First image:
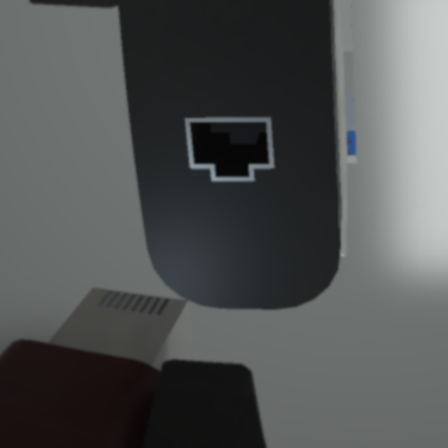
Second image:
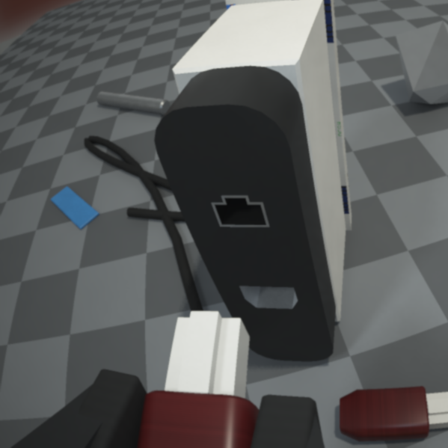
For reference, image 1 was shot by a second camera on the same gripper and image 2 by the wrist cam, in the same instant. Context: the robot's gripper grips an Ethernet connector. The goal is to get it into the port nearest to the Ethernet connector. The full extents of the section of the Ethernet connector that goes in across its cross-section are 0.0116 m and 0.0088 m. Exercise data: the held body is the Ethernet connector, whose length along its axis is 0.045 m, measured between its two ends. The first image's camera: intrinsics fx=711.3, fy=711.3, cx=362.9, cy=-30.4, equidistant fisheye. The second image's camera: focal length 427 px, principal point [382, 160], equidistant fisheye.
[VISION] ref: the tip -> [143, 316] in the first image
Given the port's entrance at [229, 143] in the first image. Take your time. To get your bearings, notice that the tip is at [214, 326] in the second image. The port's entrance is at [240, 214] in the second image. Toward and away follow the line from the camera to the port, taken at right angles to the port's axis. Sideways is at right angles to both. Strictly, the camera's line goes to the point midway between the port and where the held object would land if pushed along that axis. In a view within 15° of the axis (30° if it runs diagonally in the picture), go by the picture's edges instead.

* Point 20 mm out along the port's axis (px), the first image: [205, 197]
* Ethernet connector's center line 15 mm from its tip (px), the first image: [93, 394]
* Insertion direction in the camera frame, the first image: [-0.02, -0.12, 0.99]
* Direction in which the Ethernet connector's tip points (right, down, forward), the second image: [-0.10, -0.62, 0.78]
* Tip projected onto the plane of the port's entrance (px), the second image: [253, 190]
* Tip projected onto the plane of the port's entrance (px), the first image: [202, 189]
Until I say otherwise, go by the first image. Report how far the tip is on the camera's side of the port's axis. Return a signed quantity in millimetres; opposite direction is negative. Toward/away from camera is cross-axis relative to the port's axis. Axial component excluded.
-9.4
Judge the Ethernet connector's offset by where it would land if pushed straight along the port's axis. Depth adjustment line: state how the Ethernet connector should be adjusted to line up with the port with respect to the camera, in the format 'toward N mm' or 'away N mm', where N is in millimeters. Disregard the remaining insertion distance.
toward 9.4 mm
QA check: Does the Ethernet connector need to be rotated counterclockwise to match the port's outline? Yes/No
Yes
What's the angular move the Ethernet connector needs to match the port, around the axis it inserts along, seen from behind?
1.8 degrees counterclockwise
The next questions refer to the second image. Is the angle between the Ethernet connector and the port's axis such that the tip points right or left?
Left
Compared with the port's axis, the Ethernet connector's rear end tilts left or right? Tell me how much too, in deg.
5.1° right
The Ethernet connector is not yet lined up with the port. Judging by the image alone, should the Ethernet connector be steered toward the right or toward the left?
Toward the left
